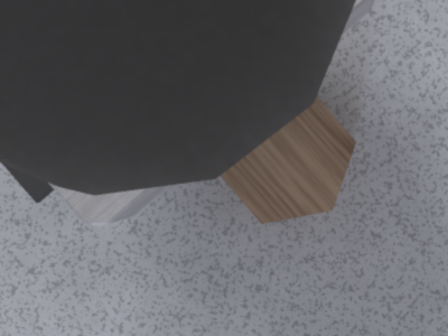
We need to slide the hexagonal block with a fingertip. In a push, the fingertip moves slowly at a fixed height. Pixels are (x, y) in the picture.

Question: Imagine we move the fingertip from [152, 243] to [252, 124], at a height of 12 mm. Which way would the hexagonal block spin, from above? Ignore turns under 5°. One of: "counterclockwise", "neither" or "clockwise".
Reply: clockwise
